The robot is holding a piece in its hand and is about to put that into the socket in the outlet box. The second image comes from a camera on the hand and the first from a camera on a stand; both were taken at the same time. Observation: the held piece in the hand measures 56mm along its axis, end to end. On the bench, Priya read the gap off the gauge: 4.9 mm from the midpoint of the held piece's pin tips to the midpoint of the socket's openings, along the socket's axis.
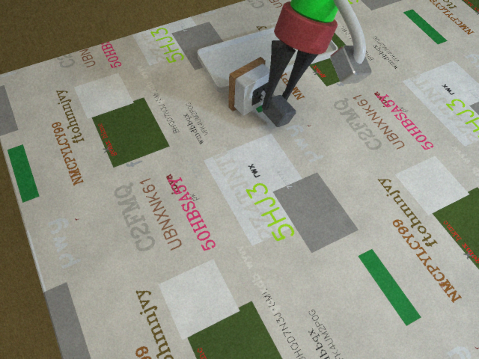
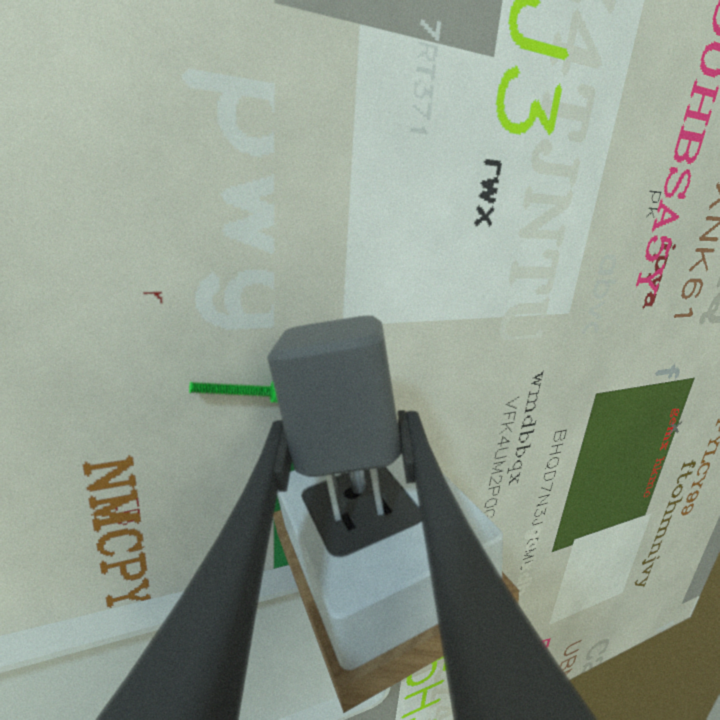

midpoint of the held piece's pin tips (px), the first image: (263, 93)
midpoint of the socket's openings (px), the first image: (260, 94)
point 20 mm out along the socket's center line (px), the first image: (268, 102)
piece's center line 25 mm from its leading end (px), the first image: (273, 105)
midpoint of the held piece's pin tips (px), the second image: (359, 501)
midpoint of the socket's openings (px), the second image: (359, 503)
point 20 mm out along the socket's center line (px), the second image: (352, 453)
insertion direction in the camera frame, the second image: [0.11, 0.90, 0.42]
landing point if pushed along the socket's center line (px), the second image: (361, 513)
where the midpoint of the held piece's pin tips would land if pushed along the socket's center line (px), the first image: (261, 91)

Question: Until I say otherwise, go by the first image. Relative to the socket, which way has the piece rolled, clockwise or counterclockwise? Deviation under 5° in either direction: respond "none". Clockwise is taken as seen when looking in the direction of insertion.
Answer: clockwise

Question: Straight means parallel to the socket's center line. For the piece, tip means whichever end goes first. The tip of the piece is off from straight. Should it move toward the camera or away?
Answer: away

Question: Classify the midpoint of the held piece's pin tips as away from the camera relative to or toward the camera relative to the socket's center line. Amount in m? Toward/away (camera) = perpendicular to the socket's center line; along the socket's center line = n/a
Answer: toward, 0.0028 m

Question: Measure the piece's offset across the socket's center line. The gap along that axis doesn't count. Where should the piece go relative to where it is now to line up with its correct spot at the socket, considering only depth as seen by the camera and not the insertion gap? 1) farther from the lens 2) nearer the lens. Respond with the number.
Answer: 1

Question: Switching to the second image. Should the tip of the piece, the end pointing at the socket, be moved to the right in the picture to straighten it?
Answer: No

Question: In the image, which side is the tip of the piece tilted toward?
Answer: Right
